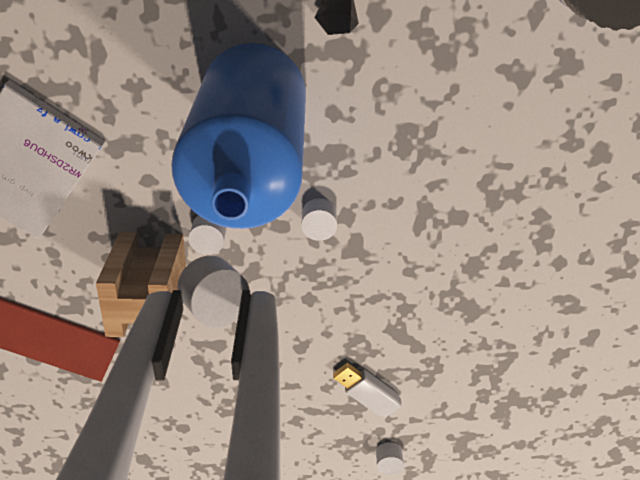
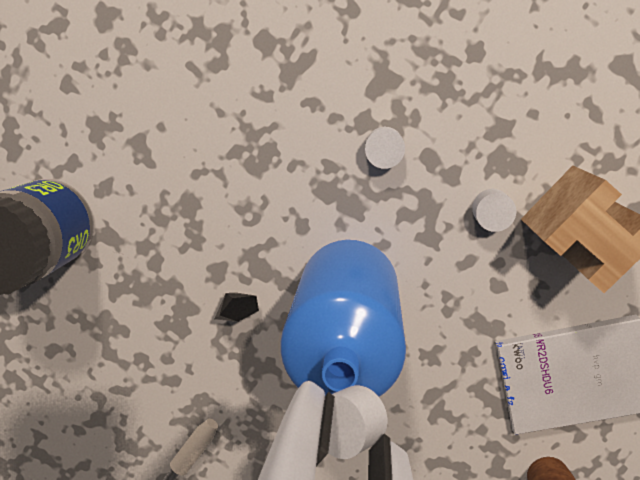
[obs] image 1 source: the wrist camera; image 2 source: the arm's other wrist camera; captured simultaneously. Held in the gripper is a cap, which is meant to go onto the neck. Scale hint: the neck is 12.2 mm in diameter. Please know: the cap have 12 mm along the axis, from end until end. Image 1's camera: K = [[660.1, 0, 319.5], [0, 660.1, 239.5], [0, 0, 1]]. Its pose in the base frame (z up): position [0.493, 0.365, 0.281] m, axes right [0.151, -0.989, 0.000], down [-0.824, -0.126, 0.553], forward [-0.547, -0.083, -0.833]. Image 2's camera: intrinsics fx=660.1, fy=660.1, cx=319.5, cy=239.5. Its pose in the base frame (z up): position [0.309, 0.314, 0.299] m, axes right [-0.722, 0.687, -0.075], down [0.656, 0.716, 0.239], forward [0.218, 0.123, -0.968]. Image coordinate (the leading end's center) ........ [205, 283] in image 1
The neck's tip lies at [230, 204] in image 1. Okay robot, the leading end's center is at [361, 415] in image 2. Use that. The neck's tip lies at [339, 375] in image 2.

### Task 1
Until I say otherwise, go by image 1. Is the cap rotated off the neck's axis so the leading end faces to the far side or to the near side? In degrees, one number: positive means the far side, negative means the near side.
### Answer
20
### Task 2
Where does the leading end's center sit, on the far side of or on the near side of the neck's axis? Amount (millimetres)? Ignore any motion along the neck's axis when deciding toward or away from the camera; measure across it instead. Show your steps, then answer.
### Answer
Image 1: leading end at [205, 283], neck at [230, 204]
Image 2: leading end at [361, 415], neck at [339, 375]
Let g be the gap along the axis, d the offset away from image 1's camera, and s the offset to the right in image 1
s ≈ -1.8 mm
In image 1 it looks 23.6 mm out along the axis: 0.52 g + 0.85 d + 0.01 s = 23.6
In image 2 it looks 10.3 mm out along the axis: 0.43 g - 0.6 d - 0.67 s = 10.3
Solving: g = 32.3 mm, d = 8.0 mm
=> far side, 8.0 mm
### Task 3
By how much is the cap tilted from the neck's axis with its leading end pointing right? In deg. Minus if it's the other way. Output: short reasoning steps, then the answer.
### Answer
Leading end at [205, 283]
10 mm back along its center line: [218, 296]
If it were straight, that would be at [200, 305]
The difference has a component of 15.7 px right
At about 3.66 px/mm, that's 15.7 / 3.66 = 4.3 mm
Its tail end leans asin(4.3 / 10) = 25° that way, so its leading end points left
=> -25
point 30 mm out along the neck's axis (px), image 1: [218, 257]
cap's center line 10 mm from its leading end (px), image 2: [342, 425]
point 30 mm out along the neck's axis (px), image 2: [335, 421]
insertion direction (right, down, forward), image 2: [0.08, -0.24, 0.97]
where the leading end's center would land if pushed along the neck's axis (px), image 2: [362, 367]
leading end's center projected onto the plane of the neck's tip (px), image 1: [220, 223]
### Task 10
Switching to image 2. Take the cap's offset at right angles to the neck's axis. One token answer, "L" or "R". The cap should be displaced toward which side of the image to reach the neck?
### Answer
L
